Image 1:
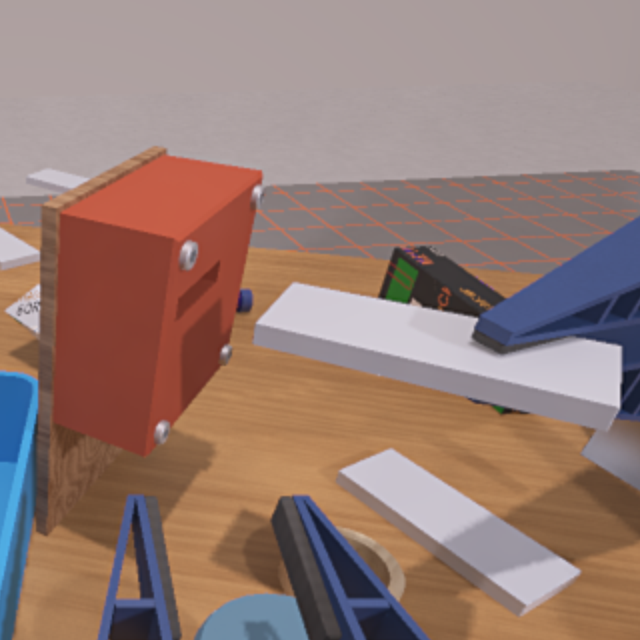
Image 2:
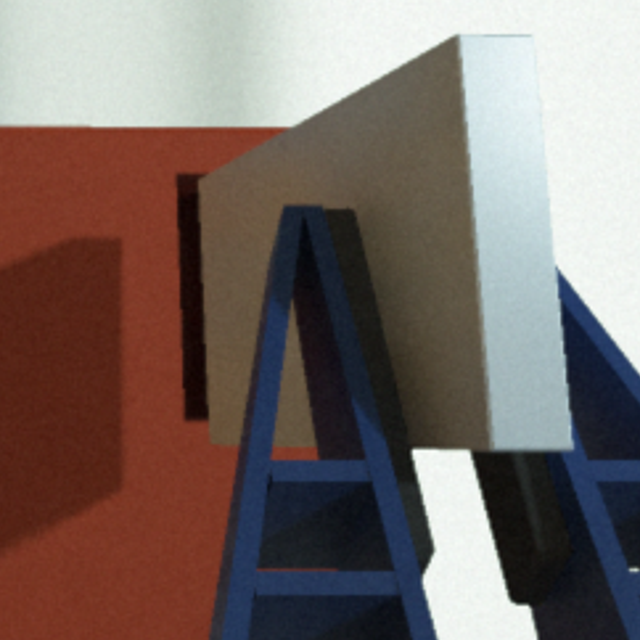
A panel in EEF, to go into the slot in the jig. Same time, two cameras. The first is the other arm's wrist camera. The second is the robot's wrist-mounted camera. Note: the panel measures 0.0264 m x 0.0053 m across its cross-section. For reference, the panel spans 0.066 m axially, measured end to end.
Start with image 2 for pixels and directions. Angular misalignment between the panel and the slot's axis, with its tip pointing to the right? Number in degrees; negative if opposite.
-3
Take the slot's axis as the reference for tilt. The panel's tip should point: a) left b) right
b
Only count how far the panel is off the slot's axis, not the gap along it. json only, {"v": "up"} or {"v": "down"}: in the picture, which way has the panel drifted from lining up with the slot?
{"v": "down"}
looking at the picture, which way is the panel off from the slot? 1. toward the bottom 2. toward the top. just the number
1
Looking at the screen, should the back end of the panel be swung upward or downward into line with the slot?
downward
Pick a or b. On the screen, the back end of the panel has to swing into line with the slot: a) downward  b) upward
a
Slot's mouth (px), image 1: (198, 289)
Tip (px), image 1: (273, 311)
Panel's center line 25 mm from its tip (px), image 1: (385, 336)
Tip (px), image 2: (229, 310)
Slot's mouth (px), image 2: (208, 295)
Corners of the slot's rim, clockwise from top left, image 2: (176, 173), (232, 173), (241, 421), (184, 422)
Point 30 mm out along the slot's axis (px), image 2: (275, 281)
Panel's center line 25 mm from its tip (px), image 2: (308, 289)
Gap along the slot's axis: 18 mm
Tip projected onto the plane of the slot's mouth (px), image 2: (192, 316)
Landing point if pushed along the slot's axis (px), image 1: (201, 293)
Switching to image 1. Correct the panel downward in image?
No
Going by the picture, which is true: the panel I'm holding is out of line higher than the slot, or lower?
lower
